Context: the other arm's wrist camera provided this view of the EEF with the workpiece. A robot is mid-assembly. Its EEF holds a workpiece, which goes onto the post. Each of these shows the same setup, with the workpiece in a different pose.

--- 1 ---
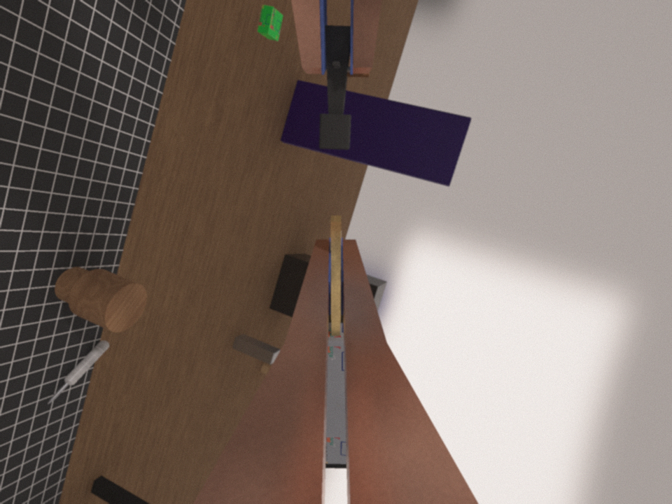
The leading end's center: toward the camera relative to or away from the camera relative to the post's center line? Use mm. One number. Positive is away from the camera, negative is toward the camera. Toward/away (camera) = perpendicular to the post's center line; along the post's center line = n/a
-11.2
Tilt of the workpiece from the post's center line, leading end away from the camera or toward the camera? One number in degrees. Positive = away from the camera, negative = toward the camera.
-13
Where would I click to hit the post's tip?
(336, 218)

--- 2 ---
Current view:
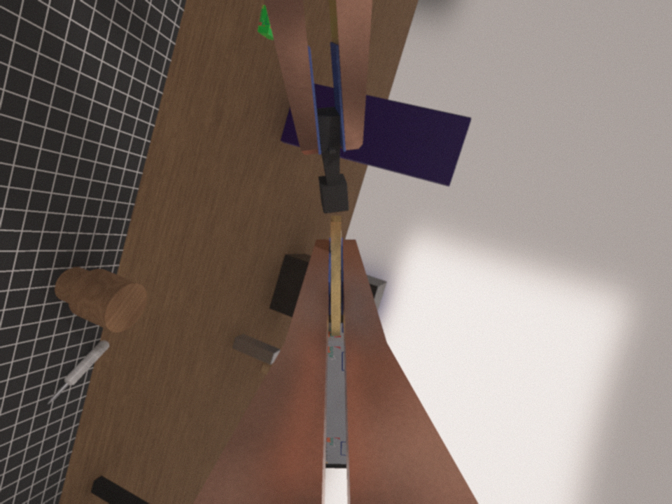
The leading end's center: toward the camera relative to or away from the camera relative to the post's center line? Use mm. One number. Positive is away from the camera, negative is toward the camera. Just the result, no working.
-3.1
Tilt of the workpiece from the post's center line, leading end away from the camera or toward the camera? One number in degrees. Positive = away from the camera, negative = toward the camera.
+2
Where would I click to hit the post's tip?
(336, 218)

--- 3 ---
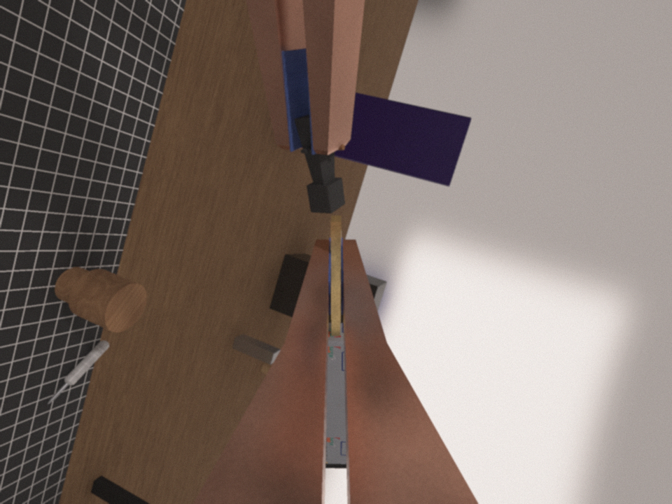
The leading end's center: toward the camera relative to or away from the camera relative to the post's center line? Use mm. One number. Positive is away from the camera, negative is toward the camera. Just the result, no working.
-1.4
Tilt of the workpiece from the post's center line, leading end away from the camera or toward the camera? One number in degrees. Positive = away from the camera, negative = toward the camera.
-5
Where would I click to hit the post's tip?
(336, 218)

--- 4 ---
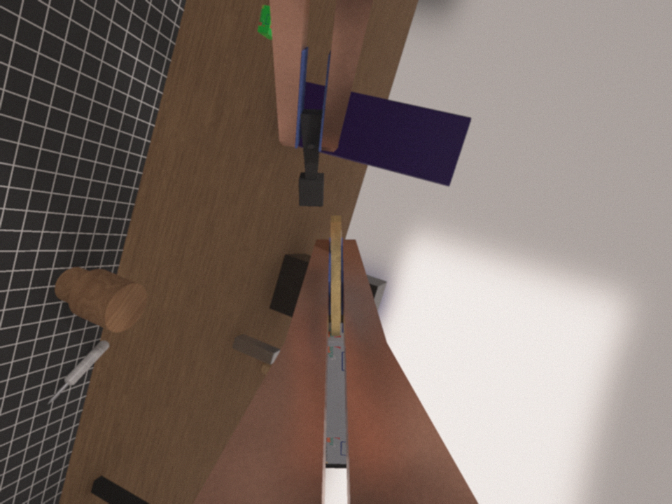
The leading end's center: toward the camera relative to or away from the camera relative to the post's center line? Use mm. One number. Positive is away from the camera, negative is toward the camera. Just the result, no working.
+6.6
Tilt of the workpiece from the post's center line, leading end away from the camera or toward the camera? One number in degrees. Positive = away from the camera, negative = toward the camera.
-3
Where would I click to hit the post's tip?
(336, 218)

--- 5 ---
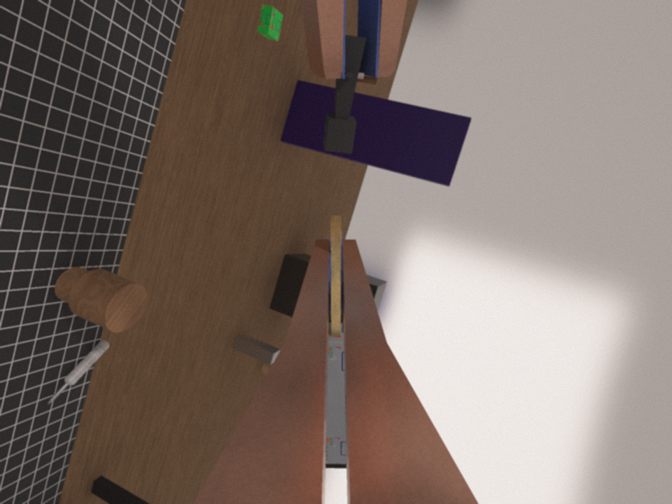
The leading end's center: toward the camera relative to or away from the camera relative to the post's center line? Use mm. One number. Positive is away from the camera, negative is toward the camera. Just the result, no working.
-5.4
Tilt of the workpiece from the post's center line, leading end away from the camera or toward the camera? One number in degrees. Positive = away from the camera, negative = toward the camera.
-2
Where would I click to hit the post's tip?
(336, 218)

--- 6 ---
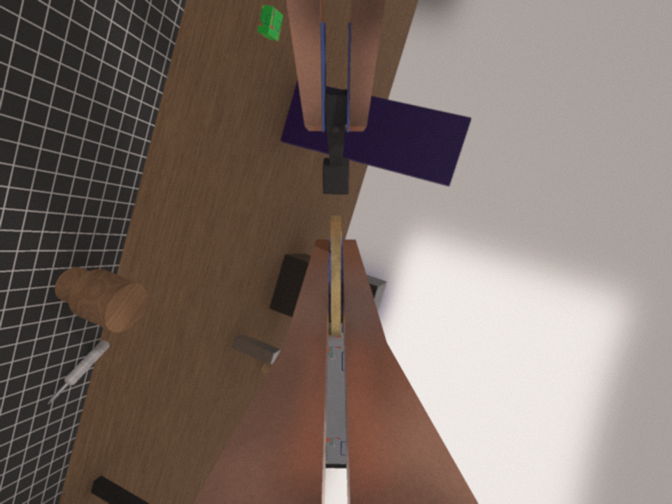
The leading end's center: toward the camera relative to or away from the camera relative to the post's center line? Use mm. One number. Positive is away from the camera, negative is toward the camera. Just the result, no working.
0.0
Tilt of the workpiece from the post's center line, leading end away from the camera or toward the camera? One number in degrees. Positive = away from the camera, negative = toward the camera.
0
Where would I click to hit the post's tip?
(336, 218)

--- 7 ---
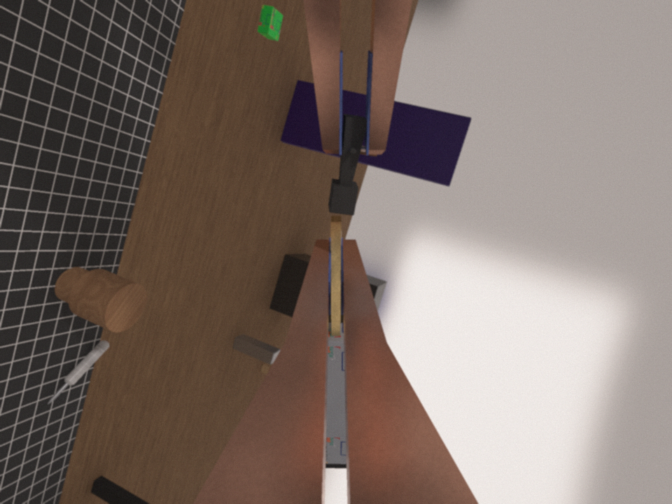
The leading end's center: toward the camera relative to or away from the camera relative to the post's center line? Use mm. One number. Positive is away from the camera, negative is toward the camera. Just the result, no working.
-1.2
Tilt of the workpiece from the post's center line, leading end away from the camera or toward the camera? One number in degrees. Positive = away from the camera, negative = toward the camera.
-7
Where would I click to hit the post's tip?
(336, 218)
